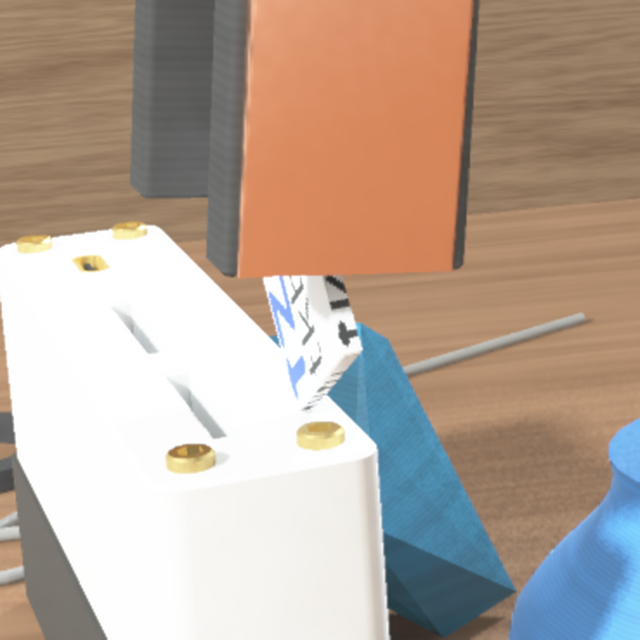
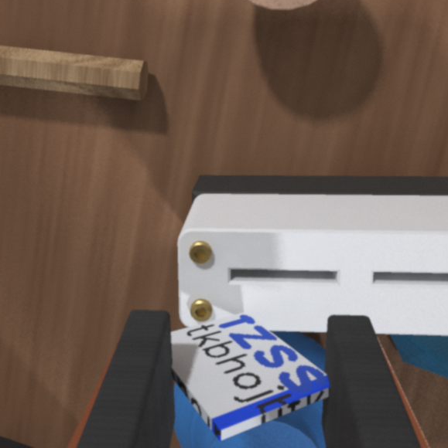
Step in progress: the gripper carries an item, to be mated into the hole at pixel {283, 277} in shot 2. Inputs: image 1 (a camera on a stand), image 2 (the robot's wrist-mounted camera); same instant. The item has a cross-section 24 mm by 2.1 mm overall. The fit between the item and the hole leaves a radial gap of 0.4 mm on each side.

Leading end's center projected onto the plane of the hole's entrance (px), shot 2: [201, 314]
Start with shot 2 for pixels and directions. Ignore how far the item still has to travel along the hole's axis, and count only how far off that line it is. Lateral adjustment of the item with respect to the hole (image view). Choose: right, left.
Right
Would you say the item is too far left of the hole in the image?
Yes
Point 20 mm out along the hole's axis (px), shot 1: [187, 233]
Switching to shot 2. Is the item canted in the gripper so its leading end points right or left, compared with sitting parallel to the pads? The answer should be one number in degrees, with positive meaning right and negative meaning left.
-32
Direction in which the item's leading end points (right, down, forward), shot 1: [0.26, 0.92, -0.28]
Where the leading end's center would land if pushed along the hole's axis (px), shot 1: [332, 439]
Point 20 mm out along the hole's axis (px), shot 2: [291, 321]
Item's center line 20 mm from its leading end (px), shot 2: [245, 373]
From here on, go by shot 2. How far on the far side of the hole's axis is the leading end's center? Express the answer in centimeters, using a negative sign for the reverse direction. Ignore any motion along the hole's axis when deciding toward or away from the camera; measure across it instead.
1.0
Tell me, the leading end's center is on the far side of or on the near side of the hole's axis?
Far side
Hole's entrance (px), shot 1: [201, 401]
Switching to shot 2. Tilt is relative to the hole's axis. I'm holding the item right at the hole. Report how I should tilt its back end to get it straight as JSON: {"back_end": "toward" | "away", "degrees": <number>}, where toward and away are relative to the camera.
{"back_end": "away", "degrees": 3}
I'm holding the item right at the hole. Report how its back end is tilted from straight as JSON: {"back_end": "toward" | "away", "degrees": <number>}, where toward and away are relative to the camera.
{"back_end": "toward", "degrees": 3}
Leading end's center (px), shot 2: [198, 328]
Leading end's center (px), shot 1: [328, 383]
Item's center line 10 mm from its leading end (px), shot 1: [305, 296]
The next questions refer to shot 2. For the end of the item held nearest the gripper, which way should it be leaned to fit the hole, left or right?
left
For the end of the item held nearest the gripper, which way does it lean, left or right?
right
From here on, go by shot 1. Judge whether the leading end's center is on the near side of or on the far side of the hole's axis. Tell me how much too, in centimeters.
1.6 cm to the near side
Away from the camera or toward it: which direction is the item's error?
Toward the camera.
